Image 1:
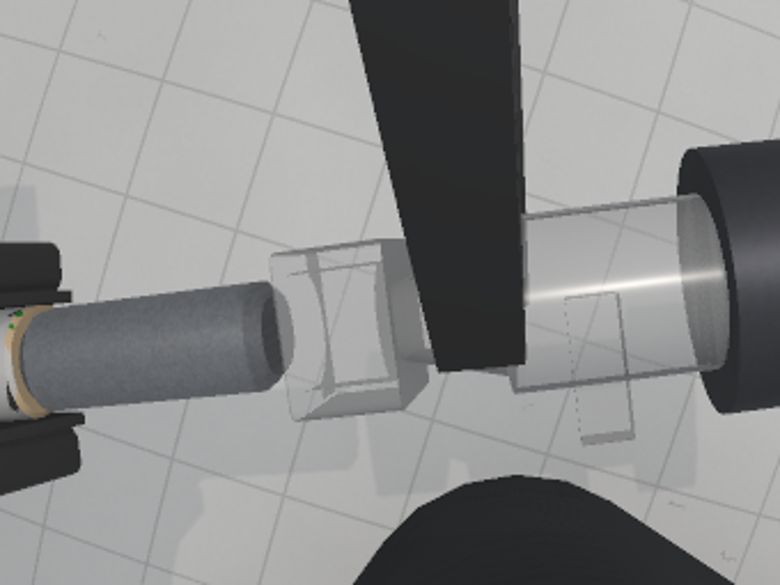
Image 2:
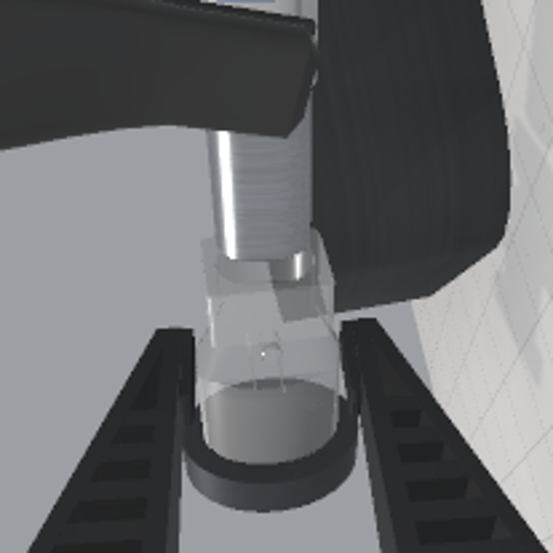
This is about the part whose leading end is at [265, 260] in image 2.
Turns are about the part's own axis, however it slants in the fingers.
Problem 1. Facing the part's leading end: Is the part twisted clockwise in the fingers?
no
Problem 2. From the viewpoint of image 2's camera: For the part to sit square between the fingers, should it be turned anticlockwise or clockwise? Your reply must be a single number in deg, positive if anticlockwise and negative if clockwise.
-4.7
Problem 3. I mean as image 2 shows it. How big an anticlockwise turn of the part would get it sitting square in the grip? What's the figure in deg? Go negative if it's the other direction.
-4.7
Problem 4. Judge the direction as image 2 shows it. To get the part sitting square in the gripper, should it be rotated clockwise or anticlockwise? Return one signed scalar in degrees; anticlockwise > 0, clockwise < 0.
-4.7
